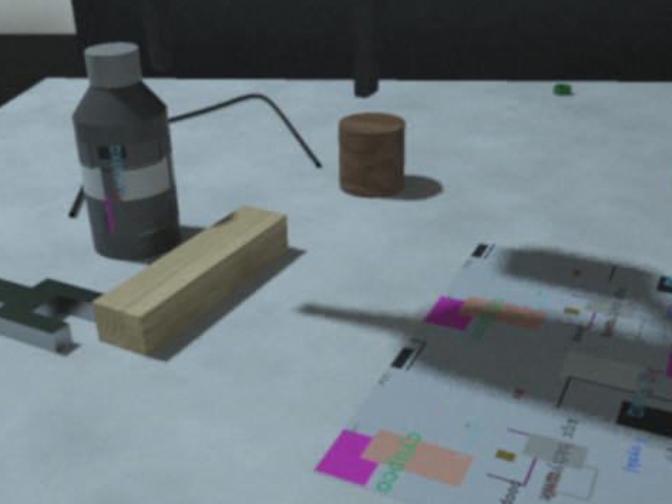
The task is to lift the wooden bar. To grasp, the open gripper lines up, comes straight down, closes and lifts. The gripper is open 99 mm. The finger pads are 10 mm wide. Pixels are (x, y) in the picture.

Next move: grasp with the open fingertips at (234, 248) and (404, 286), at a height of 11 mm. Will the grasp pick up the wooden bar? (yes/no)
no
